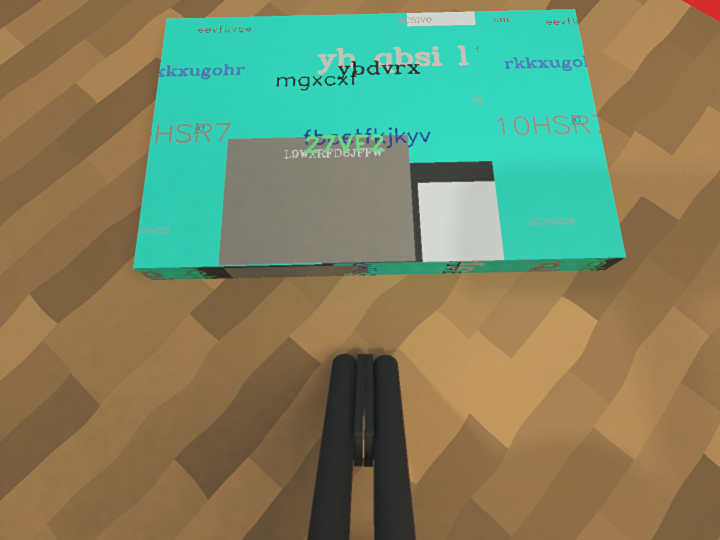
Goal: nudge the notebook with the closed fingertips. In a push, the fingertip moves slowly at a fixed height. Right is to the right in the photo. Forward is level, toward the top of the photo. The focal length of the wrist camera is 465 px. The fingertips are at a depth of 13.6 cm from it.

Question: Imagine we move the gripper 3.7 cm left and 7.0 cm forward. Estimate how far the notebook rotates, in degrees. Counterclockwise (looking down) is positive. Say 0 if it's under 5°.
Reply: -27

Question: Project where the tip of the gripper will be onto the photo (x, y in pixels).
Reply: (255, 158)

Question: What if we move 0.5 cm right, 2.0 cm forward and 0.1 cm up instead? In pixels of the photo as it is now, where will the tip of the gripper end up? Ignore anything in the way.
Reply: (381, 301)
